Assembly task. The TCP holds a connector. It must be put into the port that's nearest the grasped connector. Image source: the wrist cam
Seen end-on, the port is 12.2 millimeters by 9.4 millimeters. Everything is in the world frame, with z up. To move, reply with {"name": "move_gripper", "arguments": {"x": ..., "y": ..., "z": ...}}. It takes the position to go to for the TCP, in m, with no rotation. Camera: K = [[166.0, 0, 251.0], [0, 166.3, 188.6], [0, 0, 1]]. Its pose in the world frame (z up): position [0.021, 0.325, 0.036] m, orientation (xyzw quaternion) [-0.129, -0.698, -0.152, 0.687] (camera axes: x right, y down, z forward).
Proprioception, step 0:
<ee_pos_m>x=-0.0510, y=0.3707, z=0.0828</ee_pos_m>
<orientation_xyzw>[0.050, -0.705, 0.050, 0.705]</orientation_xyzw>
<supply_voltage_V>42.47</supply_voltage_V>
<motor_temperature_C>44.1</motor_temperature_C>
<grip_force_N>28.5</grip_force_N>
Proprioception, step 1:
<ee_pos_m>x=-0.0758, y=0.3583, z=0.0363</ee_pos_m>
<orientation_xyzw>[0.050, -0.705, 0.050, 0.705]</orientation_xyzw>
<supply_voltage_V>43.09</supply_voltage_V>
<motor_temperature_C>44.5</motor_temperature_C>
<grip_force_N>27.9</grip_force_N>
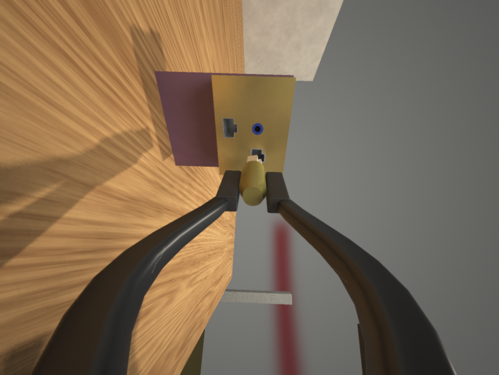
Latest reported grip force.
27.9 N
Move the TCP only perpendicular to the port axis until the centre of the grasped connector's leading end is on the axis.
{"name": "move_gripper", "arguments": {"x": -0.0756, "y": 0.3568, "z": 0.0380}}
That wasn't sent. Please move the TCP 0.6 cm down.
{"name": "move_gripper", "arguments": {"x": -0.0758, "y": 0.3583, "z": 0.0303}}
